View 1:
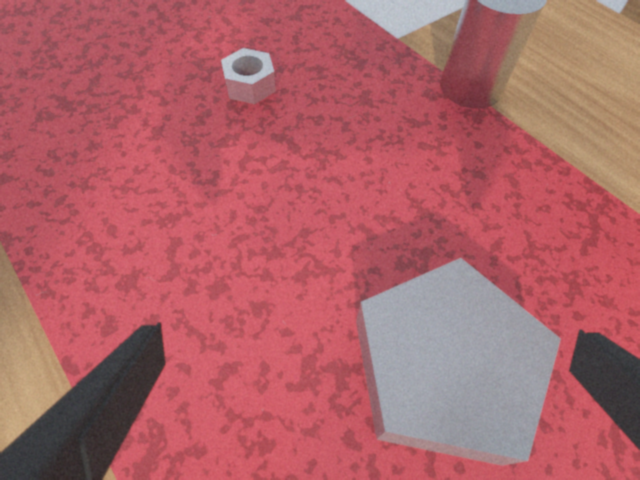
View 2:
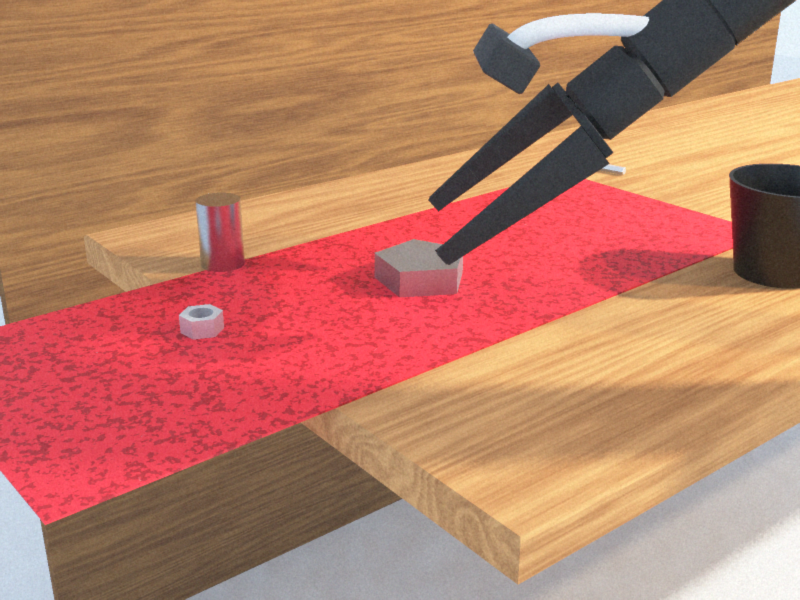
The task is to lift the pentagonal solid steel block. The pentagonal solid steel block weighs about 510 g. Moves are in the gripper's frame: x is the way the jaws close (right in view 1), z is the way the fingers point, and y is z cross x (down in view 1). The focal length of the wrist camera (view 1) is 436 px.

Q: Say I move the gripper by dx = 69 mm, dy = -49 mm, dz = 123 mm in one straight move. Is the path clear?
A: Yes.
